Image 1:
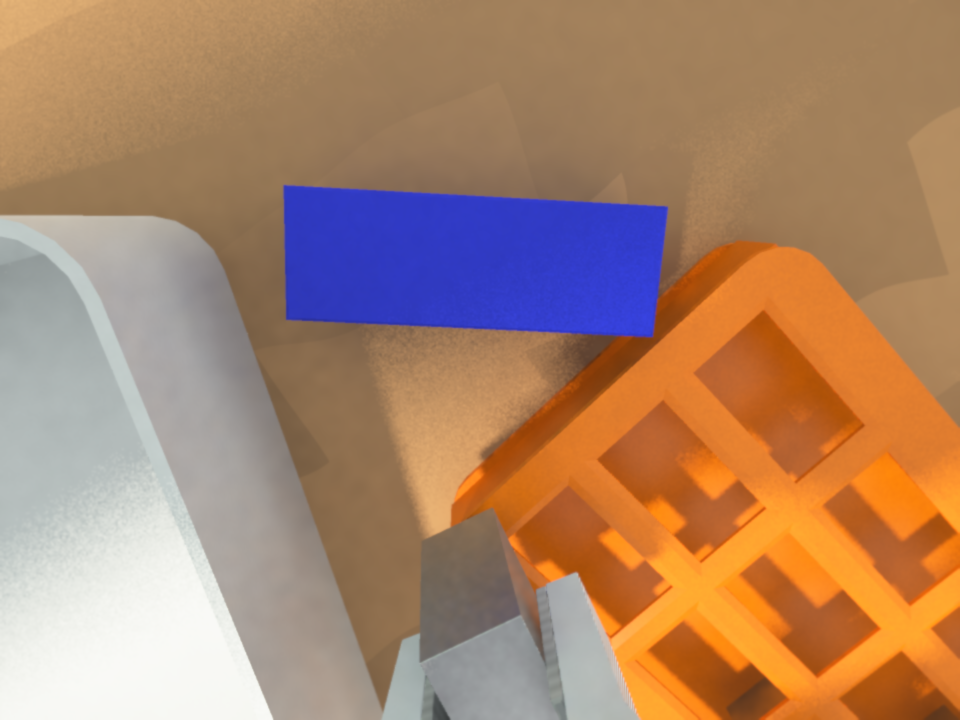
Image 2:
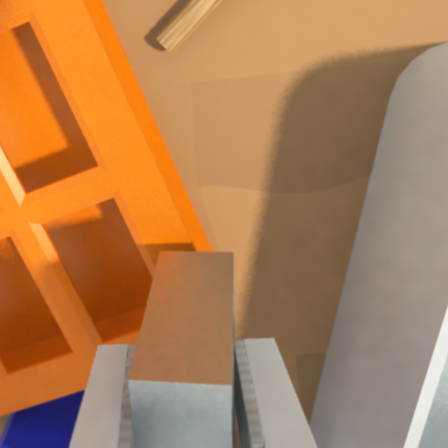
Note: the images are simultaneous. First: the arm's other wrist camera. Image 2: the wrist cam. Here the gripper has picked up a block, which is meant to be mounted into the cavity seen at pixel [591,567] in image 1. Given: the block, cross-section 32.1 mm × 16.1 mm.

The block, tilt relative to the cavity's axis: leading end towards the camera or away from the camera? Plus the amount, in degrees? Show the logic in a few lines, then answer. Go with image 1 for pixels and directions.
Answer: If it were straight, the block would be seen about 34° from end-on
It's seen about 31° from end-on
Its rear end leans 34 - 31 = 3° towards the camera, so its leading end points away from the camera
=> 3° away

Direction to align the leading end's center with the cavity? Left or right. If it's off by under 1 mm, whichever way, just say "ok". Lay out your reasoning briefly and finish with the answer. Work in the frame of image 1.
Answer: Leading end at [489, 587], cavity at [591, 567]
Gap along the axis ≈ 4.1 mm
Pushed straight in, it lands at [488, 576]
Its miss has a component of 102.3 px left
Scale that way ≈ 4.63 px/mm
Offset = 102.3 / 4.63 = 22.1 mm
=> Right

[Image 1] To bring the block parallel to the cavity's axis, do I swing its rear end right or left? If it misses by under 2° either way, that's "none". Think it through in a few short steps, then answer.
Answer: Leading end at [489, 587]
30 mm back along its center line: [508, 688]
If it were straight, that would be at [497, 698]
The difference has a component of 12.7 px right
At about 6.19 px/mm, that's 12.7 / 6.19 = 2.1 mm
Its rear end leans asin(2.1 / 30) = 4° that way, so its leading end points left
=> Left

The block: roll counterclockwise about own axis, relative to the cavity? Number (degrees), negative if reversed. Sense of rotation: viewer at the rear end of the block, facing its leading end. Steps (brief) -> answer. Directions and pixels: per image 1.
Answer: Across its leading end, its midline runs from [454, 604] to [524, 571]
Matched to the cavity, that would run from [462, 614] to [516, 561]
So it's rolled about 20° clockwise
=> -20
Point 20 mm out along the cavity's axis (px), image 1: [613, 627]
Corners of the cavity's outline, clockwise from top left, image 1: [505, 544], [568, 487], [674, 589], [612, 641]
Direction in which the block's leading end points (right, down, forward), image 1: [-0.09, -0.17, 0.98]
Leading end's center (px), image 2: [199, 313]
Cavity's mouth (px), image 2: [107, 275]
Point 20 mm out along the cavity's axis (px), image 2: [92, 331]
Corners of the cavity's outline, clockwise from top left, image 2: [39, 226], [113, 199], [172, 323], [102, 346]
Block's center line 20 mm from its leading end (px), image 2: [192, 379]
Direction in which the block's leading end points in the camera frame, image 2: [0.12, -0.31, 0.94]
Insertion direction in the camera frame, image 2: [0.05, -0.28, 0.96]
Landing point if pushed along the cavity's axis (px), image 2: [198, 302]

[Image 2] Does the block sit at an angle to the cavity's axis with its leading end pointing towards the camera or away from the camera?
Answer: Towards
